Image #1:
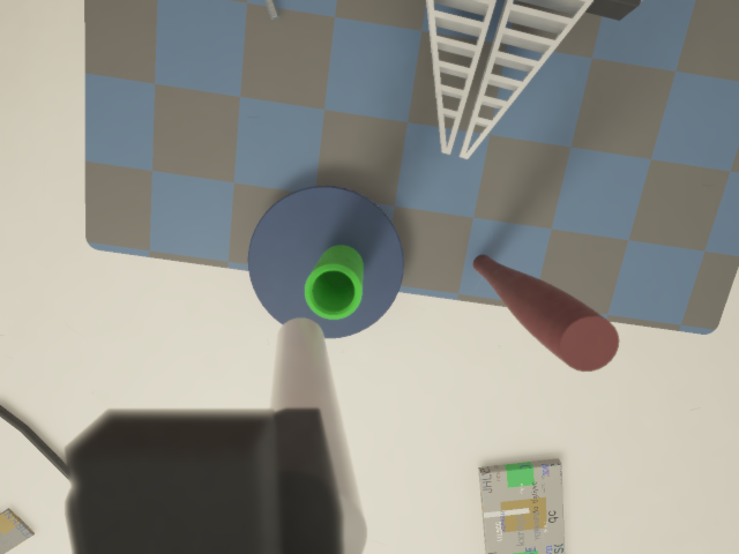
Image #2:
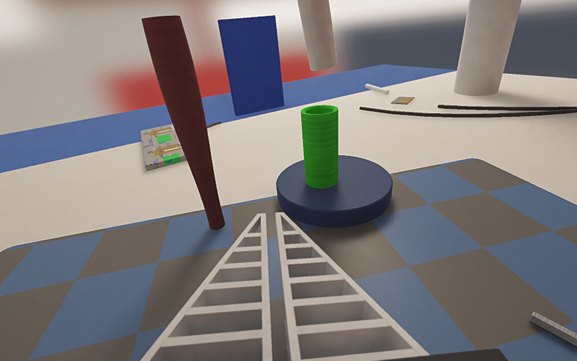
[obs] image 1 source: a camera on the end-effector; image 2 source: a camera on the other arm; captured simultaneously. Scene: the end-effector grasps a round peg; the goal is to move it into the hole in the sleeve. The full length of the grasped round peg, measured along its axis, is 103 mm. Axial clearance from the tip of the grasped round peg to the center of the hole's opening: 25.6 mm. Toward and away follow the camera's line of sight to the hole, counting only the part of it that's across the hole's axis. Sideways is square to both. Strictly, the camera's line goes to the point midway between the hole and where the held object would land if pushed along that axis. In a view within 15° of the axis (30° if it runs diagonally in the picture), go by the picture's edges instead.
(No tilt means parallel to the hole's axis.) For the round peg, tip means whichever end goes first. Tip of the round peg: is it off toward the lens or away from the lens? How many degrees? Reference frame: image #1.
Away from the lens, 5°
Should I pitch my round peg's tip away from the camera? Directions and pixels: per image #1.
No.
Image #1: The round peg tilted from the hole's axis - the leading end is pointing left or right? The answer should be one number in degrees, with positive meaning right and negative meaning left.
-9
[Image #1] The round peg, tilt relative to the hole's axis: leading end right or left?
Left
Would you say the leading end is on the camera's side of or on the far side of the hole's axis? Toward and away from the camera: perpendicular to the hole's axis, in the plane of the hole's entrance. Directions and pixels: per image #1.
Far side
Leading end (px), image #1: [300, 340]
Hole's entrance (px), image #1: [333, 292]
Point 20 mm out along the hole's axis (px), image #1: [329, 304]
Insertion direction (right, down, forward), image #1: [0.00, -0.22, 0.97]
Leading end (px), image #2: [324, 66]
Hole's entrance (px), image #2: [319, 109]
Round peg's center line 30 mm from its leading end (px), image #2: [316, 17]
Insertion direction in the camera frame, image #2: [0.09, 0.87, 0.48]
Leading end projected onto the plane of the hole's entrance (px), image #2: [325, 103]
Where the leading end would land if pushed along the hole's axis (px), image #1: [309, 320]
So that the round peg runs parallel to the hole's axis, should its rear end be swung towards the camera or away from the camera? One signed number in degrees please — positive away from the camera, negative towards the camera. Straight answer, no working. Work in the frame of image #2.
6
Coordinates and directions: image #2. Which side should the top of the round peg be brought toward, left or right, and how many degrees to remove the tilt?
Right, 8°
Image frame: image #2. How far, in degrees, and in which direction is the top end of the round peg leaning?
8° to the left
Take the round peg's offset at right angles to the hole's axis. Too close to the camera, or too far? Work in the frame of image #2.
Too far.
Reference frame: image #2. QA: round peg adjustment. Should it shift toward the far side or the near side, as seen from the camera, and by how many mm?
Near side, 17.1 mm
